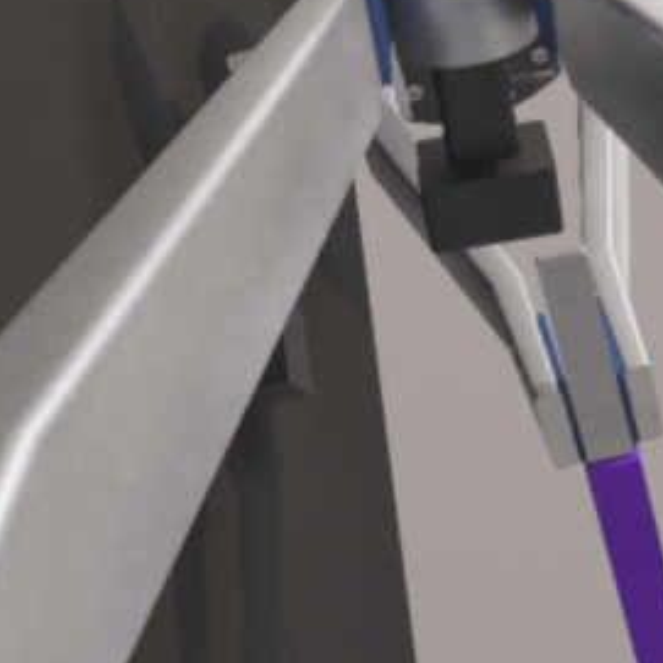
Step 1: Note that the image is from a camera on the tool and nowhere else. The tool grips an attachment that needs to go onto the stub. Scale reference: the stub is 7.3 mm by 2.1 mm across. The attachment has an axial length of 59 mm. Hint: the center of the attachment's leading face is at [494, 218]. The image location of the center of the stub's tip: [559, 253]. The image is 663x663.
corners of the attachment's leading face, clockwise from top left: [427, 203], [552, 182], [565, 234], [431, 257]
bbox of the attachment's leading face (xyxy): [427, 182, 565, 257]
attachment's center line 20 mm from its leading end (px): [473, 89]
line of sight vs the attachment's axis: 56°
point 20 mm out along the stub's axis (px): [529, 135]
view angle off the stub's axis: 54°
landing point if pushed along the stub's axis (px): [512, 284]
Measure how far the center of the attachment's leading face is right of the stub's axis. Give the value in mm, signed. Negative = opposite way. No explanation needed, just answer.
-7.6
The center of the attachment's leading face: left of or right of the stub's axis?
left
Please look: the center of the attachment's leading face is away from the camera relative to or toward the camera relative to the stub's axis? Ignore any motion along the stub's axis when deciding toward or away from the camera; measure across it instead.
toward
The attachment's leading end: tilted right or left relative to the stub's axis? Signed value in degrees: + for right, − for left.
-5
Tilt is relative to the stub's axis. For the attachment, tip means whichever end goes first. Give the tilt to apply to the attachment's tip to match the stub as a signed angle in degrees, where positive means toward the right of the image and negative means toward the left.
+5°
